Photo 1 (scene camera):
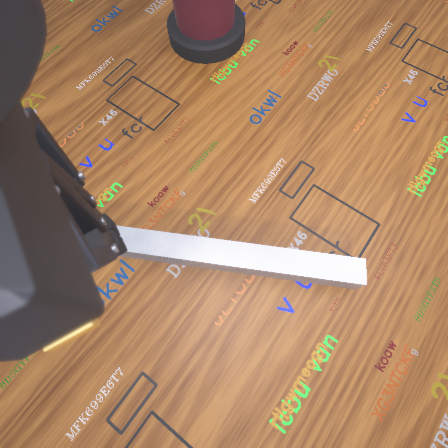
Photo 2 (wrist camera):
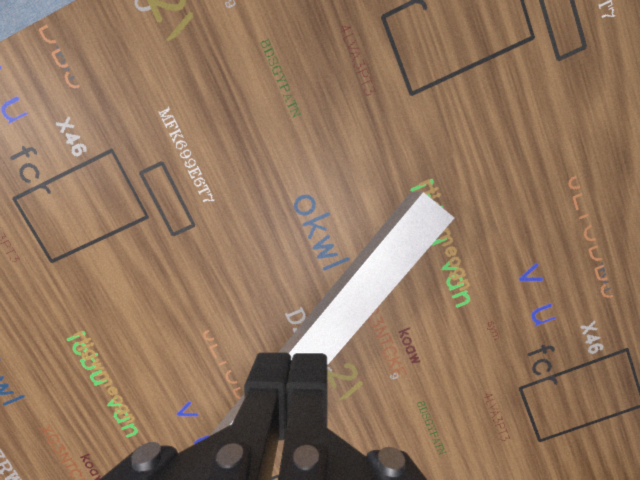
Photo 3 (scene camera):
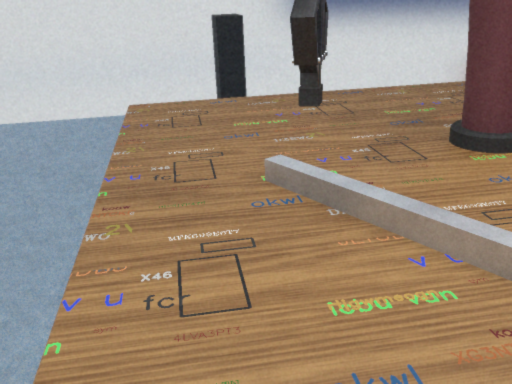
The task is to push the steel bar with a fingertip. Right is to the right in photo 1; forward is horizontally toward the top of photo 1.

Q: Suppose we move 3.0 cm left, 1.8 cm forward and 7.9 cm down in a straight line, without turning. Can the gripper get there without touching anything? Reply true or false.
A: false
